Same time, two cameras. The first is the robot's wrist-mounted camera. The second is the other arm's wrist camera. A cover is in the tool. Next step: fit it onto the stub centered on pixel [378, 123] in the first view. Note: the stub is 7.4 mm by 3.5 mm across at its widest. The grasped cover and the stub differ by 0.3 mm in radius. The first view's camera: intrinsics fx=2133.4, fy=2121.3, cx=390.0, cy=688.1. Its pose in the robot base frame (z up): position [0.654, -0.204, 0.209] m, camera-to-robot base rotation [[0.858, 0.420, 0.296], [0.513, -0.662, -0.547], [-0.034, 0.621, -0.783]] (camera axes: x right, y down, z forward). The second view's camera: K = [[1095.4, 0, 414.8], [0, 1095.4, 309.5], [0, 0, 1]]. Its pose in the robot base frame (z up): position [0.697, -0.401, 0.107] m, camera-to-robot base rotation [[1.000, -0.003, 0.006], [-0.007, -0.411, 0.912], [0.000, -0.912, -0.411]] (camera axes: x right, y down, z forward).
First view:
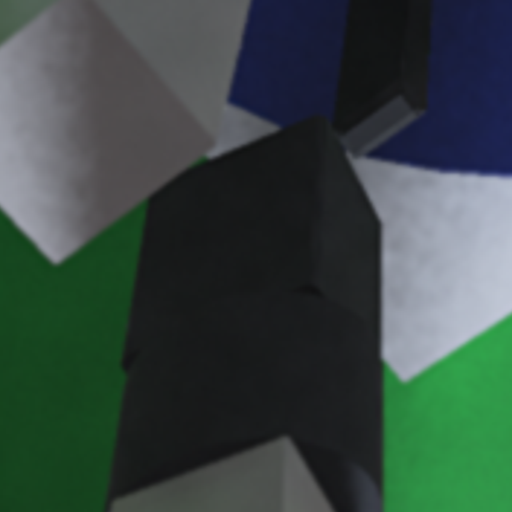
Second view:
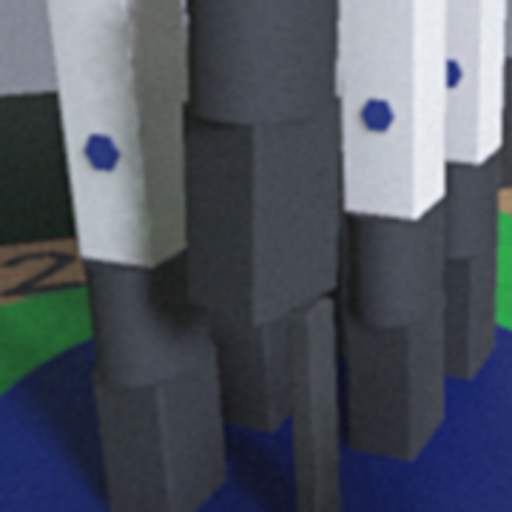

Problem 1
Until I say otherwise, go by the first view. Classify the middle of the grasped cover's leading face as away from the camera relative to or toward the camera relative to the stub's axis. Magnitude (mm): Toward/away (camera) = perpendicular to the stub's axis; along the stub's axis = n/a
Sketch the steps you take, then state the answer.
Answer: The first view: leading end at (267, 207), stub at (378, 123)
The second view: leading end at (263, 293), stub at (309, 304)
Let g be the gap along the axis, d the offset away from the first view's camera, and s the offset to the right in the first view
s ≈ -7.8 mm
In the first view it looks 7.3 mm out along the axis: 0.4 g + 0.91 d + 0.05 s = 7.3
In the second view it looks 1.6 mm out along the axis: 0.91 g - 0.39 d + 0.12 s = 1.6
Solving: g = 5.4 mm, d = 6.1 mm
Answer: away, 6.1 mm
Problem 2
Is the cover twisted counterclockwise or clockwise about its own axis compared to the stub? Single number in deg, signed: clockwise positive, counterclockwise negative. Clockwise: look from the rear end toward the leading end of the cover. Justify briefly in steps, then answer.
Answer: Across its leading end, its midline runs from (180, 242) to (356, 170)
Matched to the stub, that would run from (193, 258) to (343, 153)
So it's rolled about 13° clockwise
Answer: 13
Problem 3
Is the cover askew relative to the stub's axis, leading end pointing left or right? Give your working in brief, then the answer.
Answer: Leading end at (267, 207)
30 mm back along its center line: (248, 428)
If it were straight, that would be at (232, 400)
The difference has a component of 19.8 px right
At about 14.62 px/mm, that's 19.8 / 14.62 = 1.4 mm
Its rear end leans asin(1.4 / 30) = 3° that way, so its leading end points left
Answer: left
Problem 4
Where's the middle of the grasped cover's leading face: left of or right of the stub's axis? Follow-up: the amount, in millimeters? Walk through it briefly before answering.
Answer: Leading end at (267, 207), stub at (378, 123)
Gap along the axis ≈ 5.3 mm
Pushed straight on, it lands at (272, 178)
Its miss has a component of 97.5 px left
Scale that way ≈ 12.45 px/mm
Offset = 97.5 / 12.45 = 7.8 mm
Answer: left, 7.8 mm
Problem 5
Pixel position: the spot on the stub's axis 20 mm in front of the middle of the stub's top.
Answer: (367, 236)
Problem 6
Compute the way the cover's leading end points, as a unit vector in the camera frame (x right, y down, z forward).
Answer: [0.00, -0.68, 0.73]
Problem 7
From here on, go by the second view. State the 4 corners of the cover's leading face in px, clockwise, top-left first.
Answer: (184, 300), (269, 261), (338, 287), (255, 330)
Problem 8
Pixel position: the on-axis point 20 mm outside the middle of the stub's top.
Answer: (303, 159)
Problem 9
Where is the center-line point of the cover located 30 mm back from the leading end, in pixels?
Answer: (264, 53)
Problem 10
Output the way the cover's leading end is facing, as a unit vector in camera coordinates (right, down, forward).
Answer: [-0.07, 0.89, 0.45]
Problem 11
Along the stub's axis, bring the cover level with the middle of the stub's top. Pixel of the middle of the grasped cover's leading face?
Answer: (265, 331)
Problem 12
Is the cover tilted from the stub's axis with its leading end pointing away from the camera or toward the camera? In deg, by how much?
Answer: away, 3 deg
